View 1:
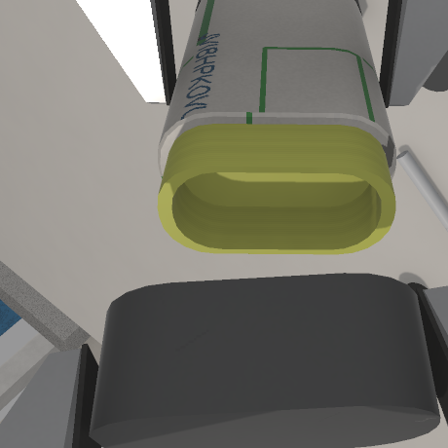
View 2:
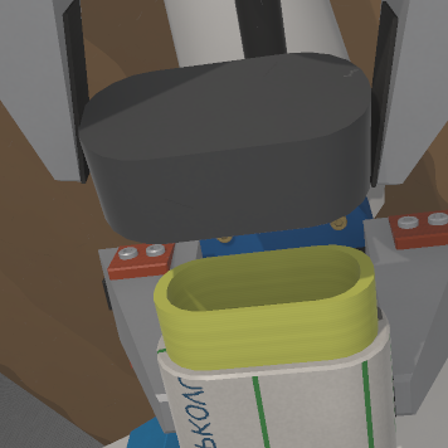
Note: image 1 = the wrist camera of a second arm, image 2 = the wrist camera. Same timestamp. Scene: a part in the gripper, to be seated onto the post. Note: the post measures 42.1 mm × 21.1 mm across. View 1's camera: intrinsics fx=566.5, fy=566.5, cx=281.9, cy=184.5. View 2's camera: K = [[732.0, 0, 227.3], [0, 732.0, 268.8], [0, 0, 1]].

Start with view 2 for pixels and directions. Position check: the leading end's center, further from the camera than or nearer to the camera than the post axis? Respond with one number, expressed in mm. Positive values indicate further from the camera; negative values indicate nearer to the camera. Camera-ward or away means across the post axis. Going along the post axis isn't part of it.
-2
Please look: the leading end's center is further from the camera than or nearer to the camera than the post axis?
Nearer
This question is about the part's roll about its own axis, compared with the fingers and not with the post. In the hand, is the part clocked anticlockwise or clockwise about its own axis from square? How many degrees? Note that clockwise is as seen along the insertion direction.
Anticlockwise, 2.2°
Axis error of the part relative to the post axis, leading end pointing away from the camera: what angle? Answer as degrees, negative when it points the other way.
14.8
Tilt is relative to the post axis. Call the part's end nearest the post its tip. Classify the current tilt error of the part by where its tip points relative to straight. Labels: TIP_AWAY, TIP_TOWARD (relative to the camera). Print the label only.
TIP_AWAY
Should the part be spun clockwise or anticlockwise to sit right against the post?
clockwise
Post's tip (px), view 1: (276, 213)
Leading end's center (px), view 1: (263, 313)
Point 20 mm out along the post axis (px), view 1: (276, 304)
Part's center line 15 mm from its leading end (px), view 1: (266, 416)
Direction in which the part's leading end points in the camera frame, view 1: [-0.04, -0.82, 0.58]
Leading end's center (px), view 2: (235, 187)
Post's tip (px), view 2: (262, 278)
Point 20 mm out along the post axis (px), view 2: (246, 183)
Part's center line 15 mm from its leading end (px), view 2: (224, 115)
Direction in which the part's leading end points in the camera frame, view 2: [0.13, 0.70, 0.70]
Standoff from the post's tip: 20 mm
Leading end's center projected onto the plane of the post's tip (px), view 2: (251, 285)
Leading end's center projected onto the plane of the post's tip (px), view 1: (266, 221)
